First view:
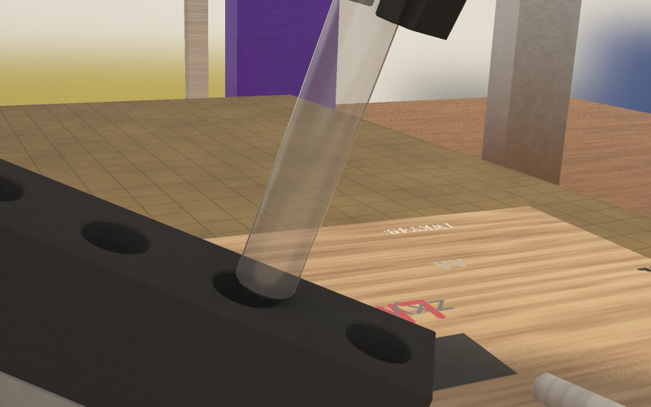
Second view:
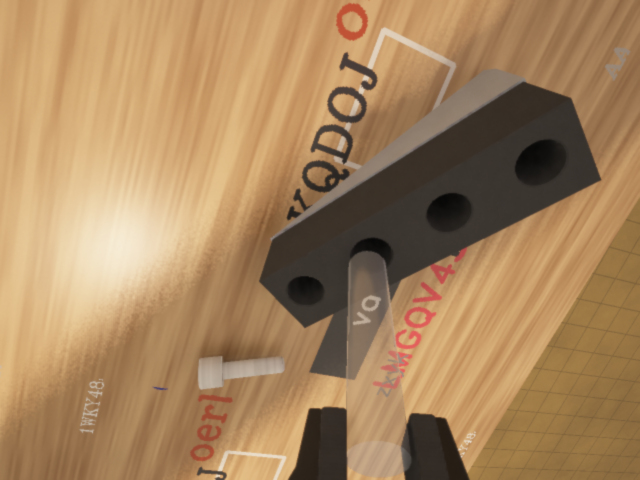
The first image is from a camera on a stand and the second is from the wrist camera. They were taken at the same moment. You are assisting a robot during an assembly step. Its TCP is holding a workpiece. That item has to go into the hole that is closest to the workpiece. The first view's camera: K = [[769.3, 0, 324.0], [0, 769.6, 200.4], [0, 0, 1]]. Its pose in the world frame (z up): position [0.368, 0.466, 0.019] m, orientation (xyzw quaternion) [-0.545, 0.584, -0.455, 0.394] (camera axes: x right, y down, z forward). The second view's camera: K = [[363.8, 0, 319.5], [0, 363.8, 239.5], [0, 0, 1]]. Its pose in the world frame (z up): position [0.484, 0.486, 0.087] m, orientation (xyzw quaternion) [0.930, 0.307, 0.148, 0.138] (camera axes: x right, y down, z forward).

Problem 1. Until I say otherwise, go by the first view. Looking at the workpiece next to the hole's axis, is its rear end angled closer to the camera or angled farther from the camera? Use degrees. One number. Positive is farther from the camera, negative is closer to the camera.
-1
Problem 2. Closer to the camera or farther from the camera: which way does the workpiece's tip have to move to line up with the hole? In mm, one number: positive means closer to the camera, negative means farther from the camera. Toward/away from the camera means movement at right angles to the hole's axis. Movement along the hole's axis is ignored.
+1.7
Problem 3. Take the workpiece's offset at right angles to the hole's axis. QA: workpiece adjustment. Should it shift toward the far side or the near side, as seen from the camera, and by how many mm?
Near side, 1.7 mm
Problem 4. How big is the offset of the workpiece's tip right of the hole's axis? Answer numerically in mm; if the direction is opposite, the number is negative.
+4.4
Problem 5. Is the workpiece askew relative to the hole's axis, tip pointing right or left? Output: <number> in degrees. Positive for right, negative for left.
-1
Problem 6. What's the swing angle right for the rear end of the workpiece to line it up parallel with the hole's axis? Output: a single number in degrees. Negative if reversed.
-1
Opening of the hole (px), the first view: (246, 288)
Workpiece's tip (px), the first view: (264, 284)
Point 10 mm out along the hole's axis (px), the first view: (257, 257)
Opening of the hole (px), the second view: (371, 255)
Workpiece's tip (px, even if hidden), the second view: (367, 265)
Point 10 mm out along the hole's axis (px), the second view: (373, 267)
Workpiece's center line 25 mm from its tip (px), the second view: (368, 299)
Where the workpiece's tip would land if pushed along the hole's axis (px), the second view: (366, 262)
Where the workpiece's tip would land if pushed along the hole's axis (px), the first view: (262, 290)
